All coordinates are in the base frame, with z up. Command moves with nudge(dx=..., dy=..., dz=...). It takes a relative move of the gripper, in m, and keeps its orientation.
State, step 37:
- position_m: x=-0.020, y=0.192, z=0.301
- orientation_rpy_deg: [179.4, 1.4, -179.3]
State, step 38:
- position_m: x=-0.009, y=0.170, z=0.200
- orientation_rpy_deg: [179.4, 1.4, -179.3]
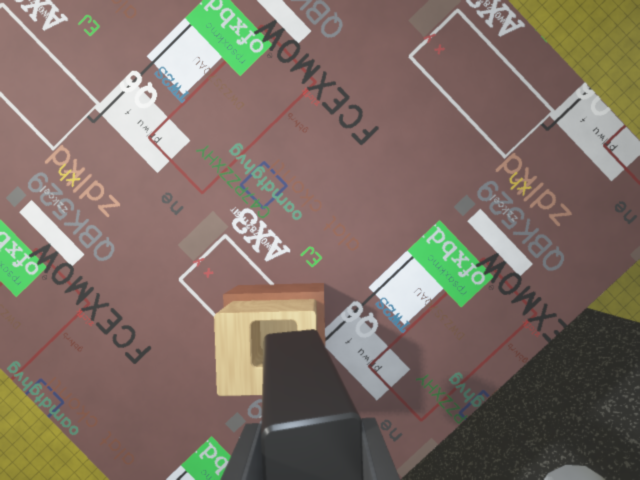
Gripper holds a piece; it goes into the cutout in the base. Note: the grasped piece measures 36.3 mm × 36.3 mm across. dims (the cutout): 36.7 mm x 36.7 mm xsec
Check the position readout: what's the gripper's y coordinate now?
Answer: 0.170 m
